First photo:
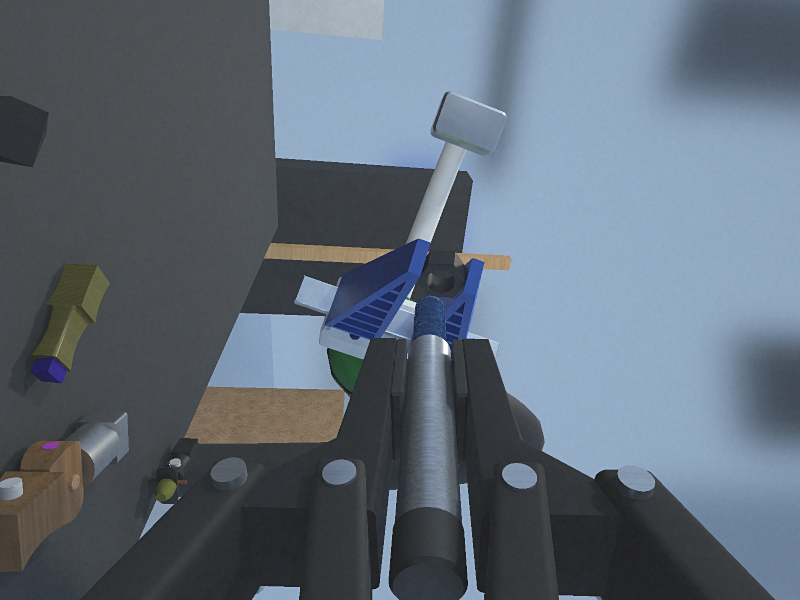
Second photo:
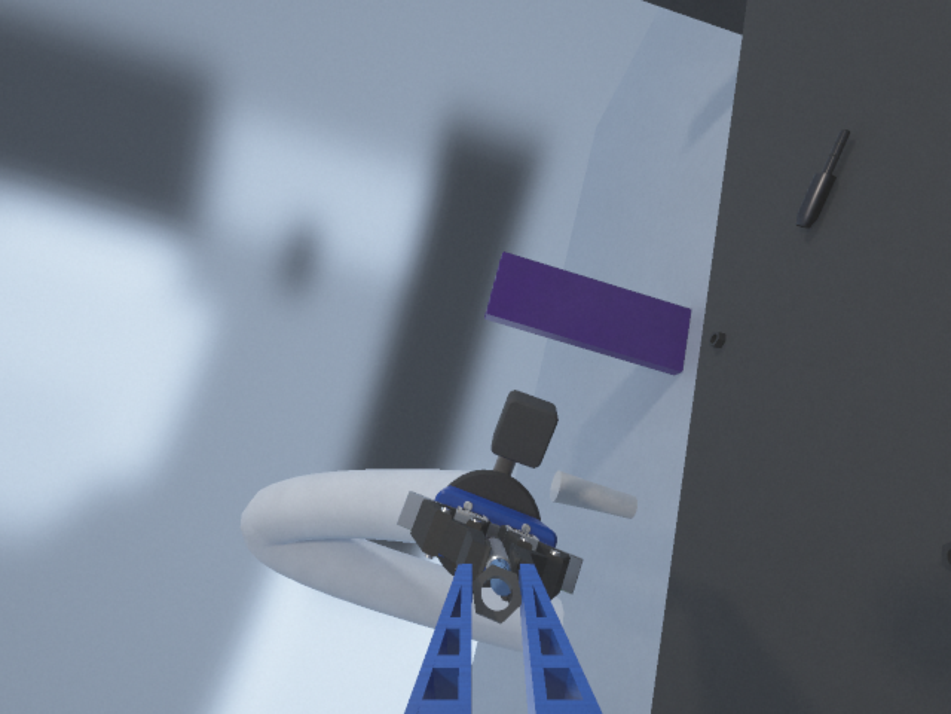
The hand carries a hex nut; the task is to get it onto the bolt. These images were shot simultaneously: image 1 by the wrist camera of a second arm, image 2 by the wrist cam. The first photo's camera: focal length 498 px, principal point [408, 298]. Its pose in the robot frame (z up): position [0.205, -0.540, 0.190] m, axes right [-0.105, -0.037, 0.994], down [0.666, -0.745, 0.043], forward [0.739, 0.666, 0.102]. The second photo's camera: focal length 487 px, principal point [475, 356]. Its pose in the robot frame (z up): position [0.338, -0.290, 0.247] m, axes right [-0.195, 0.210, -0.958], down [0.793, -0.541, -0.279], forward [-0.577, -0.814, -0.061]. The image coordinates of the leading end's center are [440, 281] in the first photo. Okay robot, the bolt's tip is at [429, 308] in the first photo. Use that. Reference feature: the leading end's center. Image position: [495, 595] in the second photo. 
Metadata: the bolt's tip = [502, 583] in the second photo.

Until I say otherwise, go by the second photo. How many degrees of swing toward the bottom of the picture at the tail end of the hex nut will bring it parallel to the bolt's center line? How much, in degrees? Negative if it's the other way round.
17.7

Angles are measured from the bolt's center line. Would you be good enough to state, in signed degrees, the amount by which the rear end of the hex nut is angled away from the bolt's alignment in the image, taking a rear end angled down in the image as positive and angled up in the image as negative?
-17.7°

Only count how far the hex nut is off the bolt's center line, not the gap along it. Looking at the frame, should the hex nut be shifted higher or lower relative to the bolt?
Lower

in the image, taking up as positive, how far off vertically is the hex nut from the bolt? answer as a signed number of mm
+0.9 mm

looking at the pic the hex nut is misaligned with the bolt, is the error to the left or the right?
to the left
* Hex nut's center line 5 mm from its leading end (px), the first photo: [442, 271]
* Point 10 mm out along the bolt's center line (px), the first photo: [429, 292]
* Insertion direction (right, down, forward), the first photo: [-0.04, 0.42, -0.91]
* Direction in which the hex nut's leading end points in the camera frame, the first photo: [-0.14, 0.66, -0.74]
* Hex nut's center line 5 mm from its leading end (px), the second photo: [496, 593]
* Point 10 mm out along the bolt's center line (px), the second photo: [504, 591]
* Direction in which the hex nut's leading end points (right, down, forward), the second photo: [-0.01, 0.51, 0.86]
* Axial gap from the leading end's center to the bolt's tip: 18.7 mm
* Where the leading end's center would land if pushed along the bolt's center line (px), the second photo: [493, 580]
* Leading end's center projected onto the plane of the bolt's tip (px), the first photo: [442, 309]
